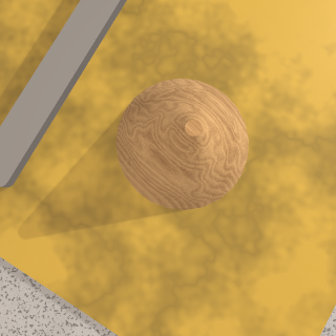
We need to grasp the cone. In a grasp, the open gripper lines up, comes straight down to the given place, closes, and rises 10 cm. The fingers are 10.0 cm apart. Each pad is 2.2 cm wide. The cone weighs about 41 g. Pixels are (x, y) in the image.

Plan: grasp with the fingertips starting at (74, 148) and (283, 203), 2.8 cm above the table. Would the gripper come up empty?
Yes.
